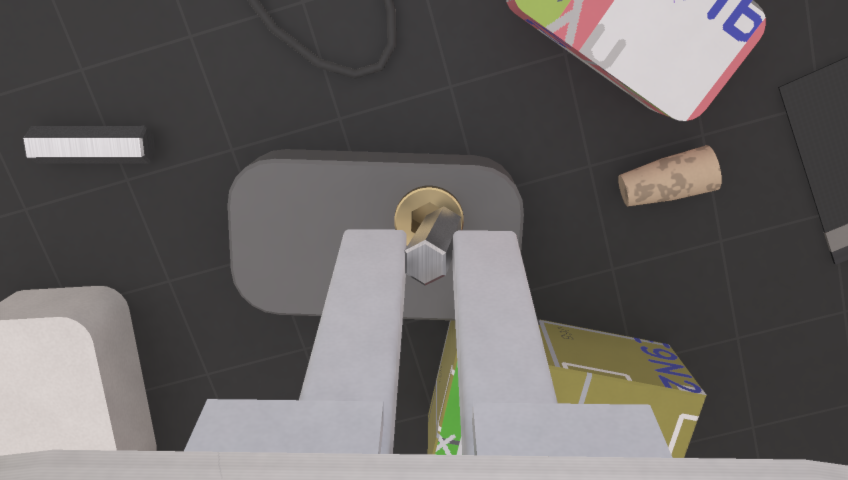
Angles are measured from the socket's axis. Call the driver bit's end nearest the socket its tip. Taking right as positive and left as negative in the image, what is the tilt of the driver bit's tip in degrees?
8°
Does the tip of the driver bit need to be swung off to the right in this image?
No.
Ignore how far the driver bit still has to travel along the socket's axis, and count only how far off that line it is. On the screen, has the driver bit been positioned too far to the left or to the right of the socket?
It has been positioned too far to the right.
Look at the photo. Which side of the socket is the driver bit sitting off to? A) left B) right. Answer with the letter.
B
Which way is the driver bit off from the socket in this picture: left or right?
right
